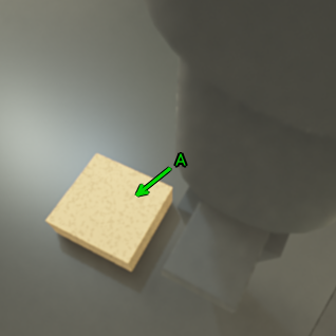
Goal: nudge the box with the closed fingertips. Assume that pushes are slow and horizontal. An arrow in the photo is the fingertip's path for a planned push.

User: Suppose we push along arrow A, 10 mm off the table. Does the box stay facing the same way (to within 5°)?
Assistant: Yes
